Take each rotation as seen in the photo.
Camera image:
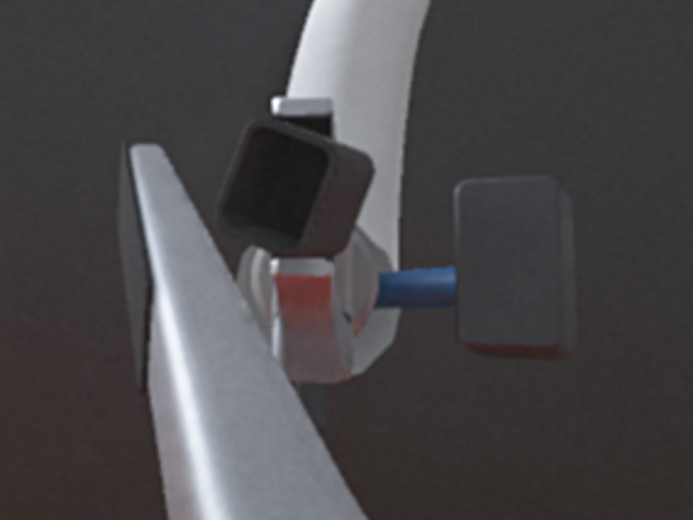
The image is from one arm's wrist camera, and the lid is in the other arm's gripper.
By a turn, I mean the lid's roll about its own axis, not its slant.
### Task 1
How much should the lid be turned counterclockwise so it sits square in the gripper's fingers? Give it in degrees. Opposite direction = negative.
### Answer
24
